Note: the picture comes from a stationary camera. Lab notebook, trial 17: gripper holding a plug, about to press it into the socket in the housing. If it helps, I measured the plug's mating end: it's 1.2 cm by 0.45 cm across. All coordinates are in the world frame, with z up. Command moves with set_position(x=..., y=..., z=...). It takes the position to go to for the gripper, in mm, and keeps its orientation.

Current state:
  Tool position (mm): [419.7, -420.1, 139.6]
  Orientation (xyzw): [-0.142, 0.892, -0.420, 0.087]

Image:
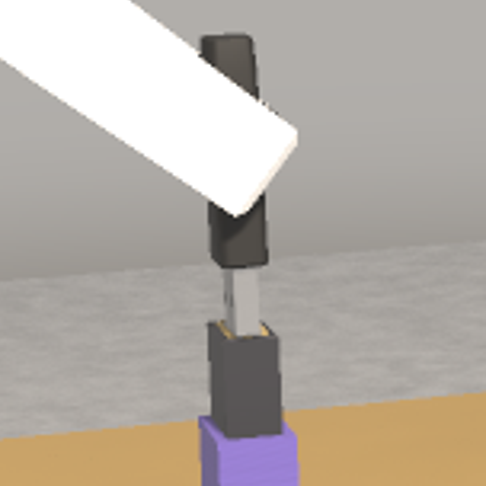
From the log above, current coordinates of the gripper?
[419.7, -420.1, 139.6]

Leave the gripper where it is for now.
set_position(x=419.7, y=-420.1, z=139.6)
